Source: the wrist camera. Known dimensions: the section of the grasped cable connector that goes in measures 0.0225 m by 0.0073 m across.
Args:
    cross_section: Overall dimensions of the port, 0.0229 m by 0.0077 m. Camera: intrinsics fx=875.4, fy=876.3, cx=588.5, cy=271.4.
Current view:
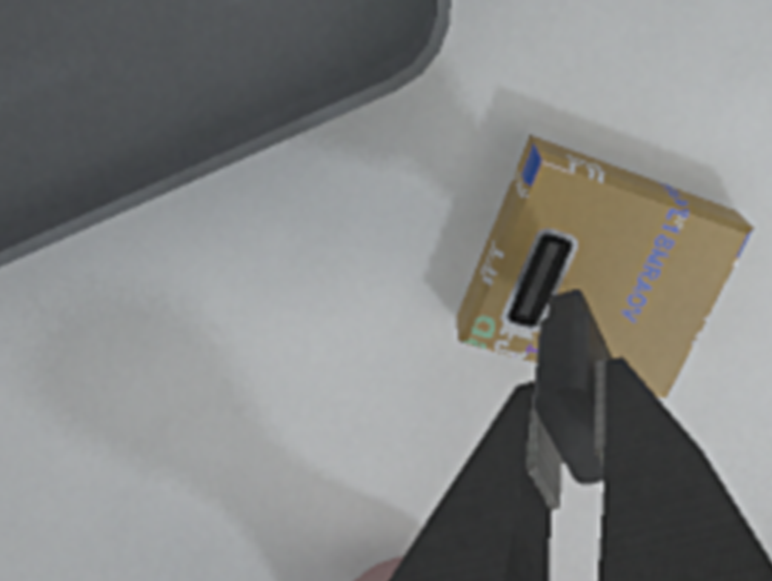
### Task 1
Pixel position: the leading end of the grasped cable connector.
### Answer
[583, 332]
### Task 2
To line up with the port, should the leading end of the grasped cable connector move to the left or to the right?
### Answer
Left
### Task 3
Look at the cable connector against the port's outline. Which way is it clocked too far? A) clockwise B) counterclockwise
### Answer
B
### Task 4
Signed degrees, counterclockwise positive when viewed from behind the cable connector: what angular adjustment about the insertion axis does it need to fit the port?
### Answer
-45
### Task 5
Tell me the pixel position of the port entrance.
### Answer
[539, 281]
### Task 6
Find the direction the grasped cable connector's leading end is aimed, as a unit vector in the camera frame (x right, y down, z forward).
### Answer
[0.01, -0.57, 0.82]
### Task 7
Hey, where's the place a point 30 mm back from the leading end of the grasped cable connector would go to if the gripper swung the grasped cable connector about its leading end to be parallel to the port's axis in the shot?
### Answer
[614, 412]
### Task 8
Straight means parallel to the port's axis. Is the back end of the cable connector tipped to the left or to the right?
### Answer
left
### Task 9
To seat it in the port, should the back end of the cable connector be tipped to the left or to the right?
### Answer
right
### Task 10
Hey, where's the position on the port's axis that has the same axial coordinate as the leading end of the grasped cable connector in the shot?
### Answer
[549, 311]
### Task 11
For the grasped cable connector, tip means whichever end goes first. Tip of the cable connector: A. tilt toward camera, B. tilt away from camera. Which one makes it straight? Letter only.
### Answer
B
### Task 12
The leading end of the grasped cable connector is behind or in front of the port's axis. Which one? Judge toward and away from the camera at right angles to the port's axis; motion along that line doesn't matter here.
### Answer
Behind
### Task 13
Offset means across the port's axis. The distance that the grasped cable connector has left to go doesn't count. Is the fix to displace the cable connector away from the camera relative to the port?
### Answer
No
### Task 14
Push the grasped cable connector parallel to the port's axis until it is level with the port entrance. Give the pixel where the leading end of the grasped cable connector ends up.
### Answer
[570, 301]
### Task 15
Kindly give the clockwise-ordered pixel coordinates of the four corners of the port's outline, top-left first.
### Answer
[542, 230], [575, 241], [536, 330], [504, 321]
